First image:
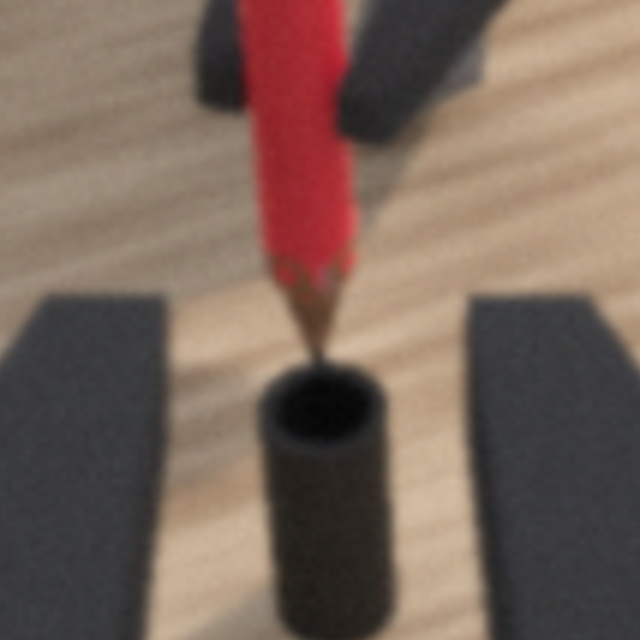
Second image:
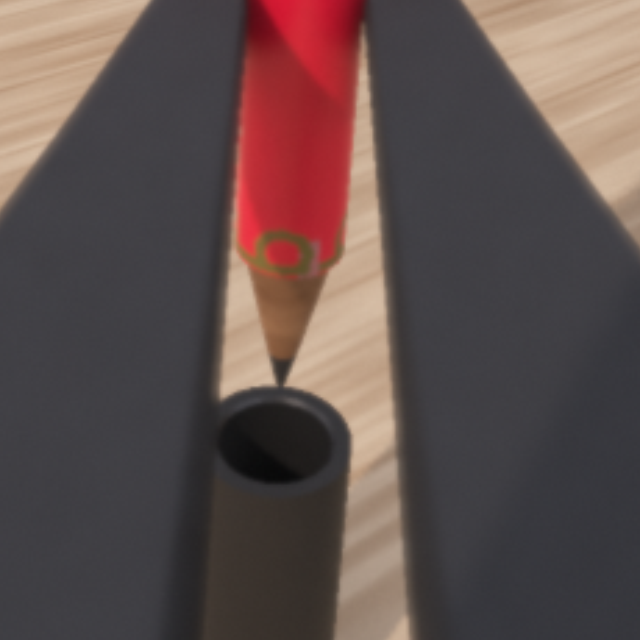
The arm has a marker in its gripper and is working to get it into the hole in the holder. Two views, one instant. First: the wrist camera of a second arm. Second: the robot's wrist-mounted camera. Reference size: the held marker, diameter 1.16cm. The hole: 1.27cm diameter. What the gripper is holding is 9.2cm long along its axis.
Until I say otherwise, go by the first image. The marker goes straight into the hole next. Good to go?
Yes. It's lined up and straight, so push it straight in.
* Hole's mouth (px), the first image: (322, 407)
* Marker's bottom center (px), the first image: (318, 363)
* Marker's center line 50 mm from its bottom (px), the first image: (295, 59)
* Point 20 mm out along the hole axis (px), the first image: (314, 296)
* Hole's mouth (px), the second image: (275, 438)
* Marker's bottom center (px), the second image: (280, 381)
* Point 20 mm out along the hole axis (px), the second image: (285, 290)
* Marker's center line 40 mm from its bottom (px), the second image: (302, 56)
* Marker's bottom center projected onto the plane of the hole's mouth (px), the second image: (276, 438)
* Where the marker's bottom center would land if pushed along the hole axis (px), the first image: (321, 406)
